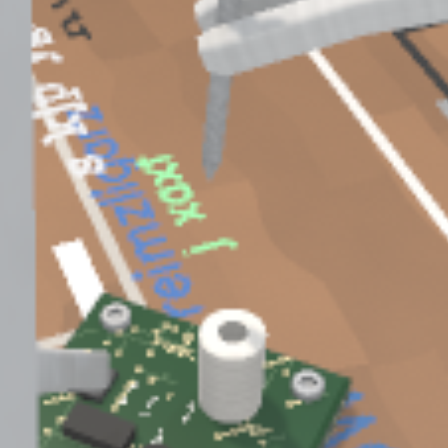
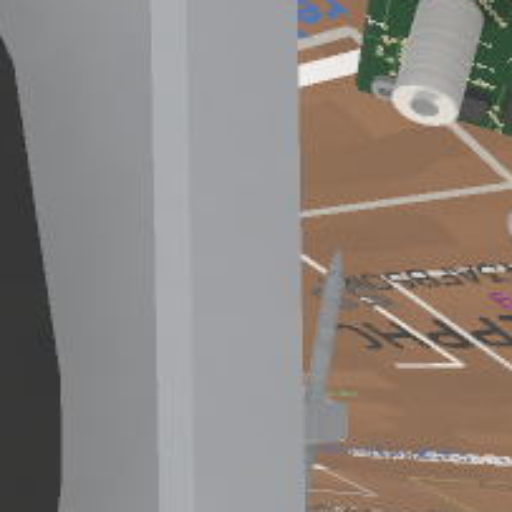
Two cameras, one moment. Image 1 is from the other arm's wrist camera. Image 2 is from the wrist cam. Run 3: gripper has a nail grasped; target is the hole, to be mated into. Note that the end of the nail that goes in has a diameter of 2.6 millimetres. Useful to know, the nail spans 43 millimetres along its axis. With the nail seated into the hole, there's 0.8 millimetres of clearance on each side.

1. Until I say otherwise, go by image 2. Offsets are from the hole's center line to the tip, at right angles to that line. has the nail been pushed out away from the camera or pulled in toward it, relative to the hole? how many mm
pushed out away from the camera, 6.9 mm
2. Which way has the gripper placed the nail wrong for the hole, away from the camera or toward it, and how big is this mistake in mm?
Away from the camera, 6.9 mm.
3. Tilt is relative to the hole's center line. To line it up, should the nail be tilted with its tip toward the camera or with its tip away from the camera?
Tilt it 7° with its tip toward the camera.
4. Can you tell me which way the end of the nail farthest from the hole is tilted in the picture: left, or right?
Right
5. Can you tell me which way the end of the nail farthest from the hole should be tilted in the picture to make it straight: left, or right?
Left
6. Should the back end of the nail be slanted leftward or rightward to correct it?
It should be slanted leftward.
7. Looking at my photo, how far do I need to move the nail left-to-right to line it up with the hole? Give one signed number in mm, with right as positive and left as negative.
+6.0 mm
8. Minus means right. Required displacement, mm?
-6.0 mm
